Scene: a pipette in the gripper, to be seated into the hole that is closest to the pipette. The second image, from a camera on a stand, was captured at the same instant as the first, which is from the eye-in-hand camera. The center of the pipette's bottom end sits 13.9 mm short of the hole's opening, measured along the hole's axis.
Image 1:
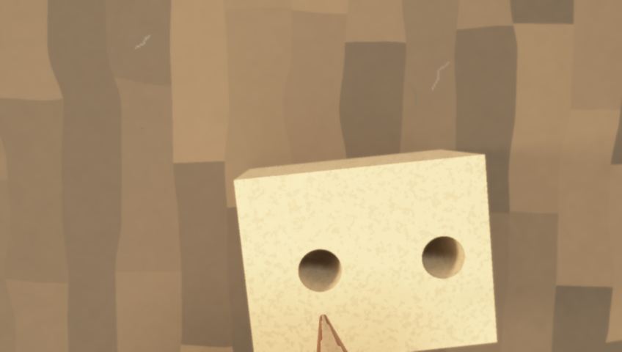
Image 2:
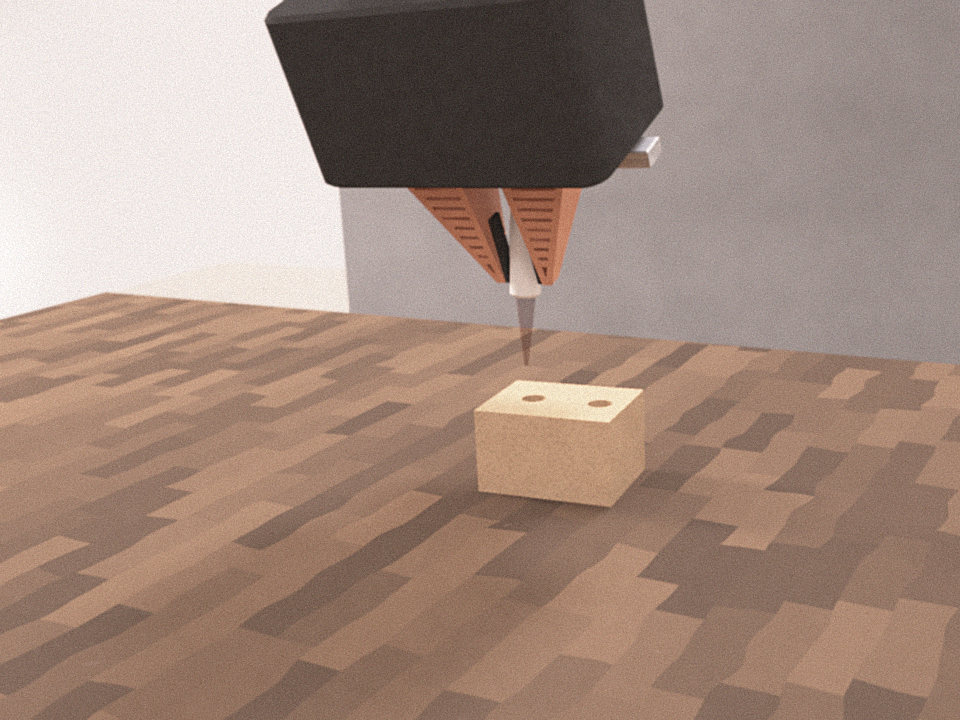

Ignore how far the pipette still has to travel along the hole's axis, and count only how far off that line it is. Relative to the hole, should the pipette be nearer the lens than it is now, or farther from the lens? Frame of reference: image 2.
Farther
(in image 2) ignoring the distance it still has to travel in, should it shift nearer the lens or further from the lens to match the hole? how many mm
further from the lens, 4 mm
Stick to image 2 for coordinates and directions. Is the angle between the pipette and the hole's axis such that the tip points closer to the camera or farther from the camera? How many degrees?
0°
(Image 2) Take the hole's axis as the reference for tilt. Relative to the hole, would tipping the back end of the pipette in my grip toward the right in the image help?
No
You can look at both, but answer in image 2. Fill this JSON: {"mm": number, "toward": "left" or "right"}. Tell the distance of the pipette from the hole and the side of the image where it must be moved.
{"mm": 2, "toward": "right"}
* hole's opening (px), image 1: [320, 270]
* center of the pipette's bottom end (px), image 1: [323, 318]
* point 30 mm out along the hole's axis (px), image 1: [329, 329]
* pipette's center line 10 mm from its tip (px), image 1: [328, 341]
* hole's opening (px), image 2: [533, 398]
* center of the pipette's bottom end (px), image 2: [526, 365]
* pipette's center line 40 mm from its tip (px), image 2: [525, 257]
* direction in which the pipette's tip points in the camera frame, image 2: [0.02, 0.96, 0.27]
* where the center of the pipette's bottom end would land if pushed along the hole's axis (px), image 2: [528, 401]
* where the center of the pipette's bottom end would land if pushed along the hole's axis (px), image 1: [319, 292]
